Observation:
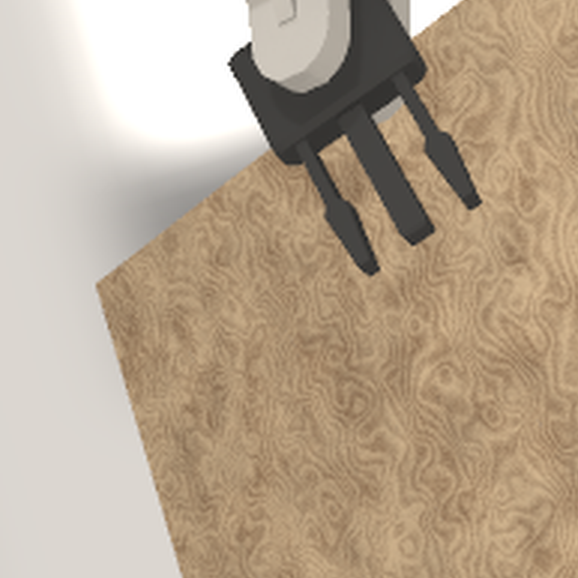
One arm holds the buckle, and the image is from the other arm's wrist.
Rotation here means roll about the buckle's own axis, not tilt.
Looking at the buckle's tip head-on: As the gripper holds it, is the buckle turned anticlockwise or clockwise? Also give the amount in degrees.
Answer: 14° clockwise

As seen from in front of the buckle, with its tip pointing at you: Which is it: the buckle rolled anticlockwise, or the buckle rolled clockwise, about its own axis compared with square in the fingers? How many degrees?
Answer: 14° clockwise

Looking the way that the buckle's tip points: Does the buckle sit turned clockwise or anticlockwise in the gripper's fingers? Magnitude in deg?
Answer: 14° anticlockwise

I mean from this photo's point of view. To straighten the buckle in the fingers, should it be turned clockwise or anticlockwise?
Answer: anticlockwise
